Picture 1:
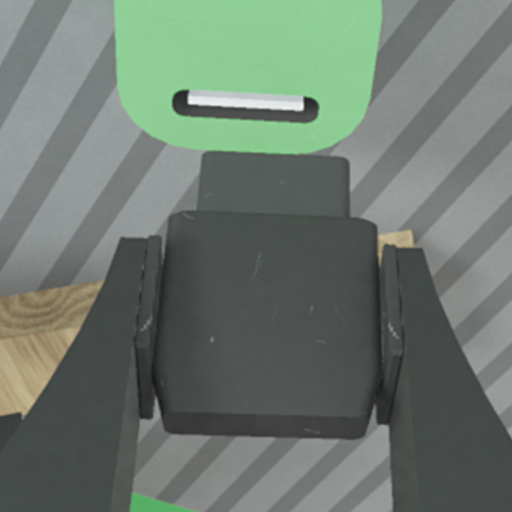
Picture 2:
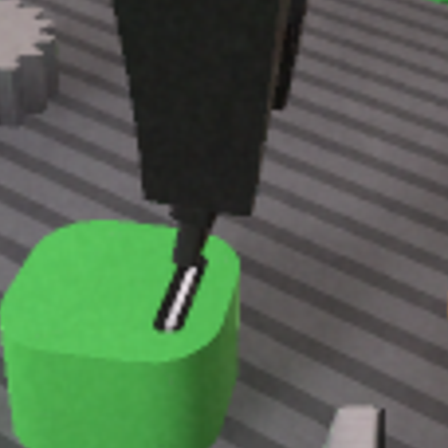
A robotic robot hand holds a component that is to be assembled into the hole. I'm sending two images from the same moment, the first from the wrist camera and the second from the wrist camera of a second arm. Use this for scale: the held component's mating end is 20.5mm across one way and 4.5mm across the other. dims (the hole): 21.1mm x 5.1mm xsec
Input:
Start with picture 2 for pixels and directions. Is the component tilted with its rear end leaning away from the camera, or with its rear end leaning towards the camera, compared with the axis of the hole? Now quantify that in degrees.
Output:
3° towards
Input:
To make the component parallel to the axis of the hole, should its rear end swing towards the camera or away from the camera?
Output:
Away
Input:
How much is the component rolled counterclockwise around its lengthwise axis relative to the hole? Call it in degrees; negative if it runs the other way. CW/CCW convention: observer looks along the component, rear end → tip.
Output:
1
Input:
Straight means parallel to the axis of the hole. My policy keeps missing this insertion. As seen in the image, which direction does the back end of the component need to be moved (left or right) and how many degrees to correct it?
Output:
Left, 10 degrees
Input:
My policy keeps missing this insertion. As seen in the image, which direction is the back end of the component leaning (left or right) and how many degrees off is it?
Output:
Right, 10 degrees
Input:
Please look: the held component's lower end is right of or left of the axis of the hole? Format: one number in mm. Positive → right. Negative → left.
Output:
2.6
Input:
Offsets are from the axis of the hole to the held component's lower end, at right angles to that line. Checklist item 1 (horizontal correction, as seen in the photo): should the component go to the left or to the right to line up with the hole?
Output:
Left
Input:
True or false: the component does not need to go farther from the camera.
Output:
True
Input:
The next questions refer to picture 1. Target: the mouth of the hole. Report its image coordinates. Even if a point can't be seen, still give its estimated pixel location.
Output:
(245, 106)
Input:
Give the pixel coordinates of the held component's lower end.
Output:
(275, 161)
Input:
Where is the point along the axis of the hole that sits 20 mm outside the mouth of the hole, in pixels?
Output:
(240, 203)
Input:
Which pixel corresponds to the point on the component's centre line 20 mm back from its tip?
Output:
(271, 285)
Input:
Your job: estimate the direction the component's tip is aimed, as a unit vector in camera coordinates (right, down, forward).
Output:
[-0.01, -0.78, 0.62]
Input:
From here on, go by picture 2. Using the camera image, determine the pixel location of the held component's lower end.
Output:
(196, 231)
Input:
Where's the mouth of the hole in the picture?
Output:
(181, 291)
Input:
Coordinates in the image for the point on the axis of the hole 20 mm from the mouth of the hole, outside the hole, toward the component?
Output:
(180, 194)
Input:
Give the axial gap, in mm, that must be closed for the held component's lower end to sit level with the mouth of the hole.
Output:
9.8 mm
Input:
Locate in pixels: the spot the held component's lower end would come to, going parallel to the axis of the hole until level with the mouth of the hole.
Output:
(197, 276)
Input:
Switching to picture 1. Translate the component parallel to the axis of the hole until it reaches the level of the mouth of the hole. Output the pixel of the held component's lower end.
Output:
(276, 116)
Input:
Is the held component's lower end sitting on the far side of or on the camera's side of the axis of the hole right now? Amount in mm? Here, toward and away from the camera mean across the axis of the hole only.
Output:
1.7 mm to the far side
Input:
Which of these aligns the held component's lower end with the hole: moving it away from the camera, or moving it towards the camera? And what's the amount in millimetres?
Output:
1.7 mm towards
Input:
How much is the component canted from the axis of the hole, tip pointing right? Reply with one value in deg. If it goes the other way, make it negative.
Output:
1
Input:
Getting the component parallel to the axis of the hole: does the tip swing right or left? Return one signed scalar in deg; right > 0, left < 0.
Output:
-1
